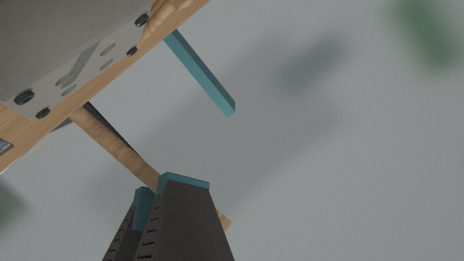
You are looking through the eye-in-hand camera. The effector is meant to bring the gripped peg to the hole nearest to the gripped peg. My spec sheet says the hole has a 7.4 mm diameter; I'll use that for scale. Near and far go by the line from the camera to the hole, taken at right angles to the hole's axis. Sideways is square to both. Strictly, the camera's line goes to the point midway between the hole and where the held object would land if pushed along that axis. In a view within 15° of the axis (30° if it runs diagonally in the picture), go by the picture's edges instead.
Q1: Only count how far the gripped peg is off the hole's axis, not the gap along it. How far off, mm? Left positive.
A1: 4 mm
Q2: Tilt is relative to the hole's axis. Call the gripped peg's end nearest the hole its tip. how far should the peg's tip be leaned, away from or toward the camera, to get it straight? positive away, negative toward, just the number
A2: -14°
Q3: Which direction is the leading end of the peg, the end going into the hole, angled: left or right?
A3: left
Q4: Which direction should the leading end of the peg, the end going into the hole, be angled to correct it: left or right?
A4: right
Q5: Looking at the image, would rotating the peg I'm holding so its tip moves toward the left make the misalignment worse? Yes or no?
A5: Yes
